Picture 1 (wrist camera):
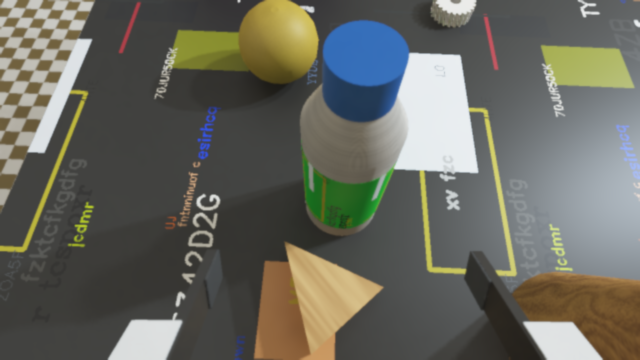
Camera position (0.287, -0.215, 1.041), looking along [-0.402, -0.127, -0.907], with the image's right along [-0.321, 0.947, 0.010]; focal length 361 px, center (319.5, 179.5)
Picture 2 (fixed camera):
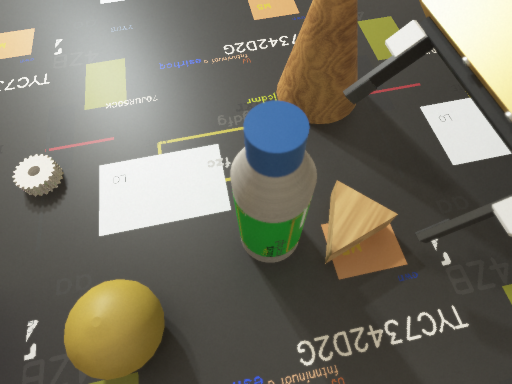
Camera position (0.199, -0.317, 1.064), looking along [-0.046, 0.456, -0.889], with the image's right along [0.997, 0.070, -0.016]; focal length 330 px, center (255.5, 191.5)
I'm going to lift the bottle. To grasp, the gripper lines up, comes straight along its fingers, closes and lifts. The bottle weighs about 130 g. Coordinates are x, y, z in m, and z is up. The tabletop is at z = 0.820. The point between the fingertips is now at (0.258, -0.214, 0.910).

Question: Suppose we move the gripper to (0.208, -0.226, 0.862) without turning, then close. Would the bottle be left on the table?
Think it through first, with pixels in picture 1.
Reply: Open fingertips: (261, 187) and (425, 188)
Their height above the table: 0.042 m
Way in: clear.
The fingers overlap it by 0.024 m from their tips.
Width at the pads: 0.044 m
Once gripped, the pads press on it about 15° from head-on.
Weight: about 130 g
Center of mass: (347, 160)
The pads can hold that.
Answer: No

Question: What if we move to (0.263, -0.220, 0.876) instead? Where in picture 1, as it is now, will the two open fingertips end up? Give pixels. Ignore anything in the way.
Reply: (221, 286) and (421, 288)

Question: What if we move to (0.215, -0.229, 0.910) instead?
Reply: (231, 152) and (446, 154)

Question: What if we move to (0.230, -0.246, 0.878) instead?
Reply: (201, 201) and (385, 203)

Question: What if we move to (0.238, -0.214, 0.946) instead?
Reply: (220, 172) and (524, 175)

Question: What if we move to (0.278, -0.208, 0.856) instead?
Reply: (240, 332) and (428, 333)

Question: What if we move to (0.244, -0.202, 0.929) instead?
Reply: (258, 221) and (532, 223)

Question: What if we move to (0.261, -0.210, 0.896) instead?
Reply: (235, 283) and (461, 284)
